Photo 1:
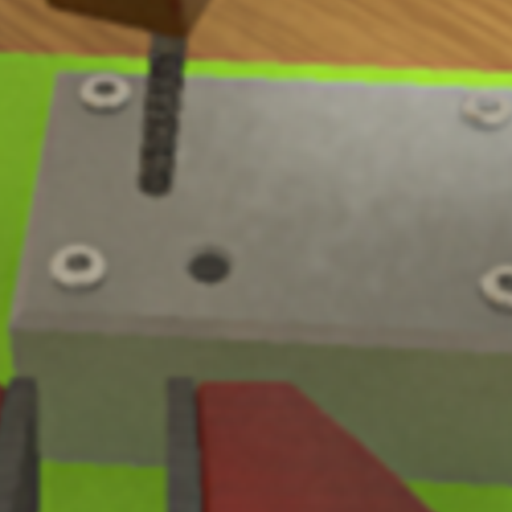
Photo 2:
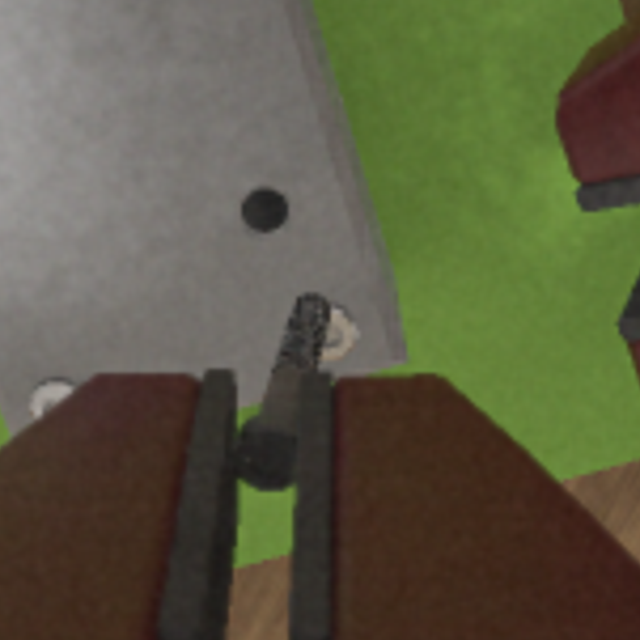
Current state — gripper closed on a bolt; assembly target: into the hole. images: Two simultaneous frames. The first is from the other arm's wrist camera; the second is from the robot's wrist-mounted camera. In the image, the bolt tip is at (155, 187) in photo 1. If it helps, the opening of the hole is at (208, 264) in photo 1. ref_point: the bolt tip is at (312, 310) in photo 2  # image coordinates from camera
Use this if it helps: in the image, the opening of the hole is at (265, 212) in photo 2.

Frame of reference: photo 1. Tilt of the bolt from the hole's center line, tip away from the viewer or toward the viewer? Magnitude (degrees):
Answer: 6° toward
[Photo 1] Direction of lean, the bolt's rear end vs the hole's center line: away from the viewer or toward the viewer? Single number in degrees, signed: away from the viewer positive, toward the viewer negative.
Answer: 6
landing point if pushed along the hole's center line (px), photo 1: (156, 281)
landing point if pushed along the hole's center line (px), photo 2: (309, 254)
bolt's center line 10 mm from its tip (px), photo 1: (164, 83)
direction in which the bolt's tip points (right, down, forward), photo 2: [0.09, -0.33, 0.94]
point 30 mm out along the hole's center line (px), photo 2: (261, 380)
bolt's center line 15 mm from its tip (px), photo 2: (287, 394)
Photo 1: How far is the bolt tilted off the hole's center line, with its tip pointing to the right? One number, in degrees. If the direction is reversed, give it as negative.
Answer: -5
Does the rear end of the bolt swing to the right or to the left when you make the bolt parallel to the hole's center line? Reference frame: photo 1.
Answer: left
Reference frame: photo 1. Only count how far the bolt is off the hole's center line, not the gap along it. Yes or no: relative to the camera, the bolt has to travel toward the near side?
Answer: No
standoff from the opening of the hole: 0.0111 m
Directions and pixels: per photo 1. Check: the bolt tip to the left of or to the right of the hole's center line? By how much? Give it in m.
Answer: 0.0046 m left
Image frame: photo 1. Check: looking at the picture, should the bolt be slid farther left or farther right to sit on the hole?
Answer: Farther right
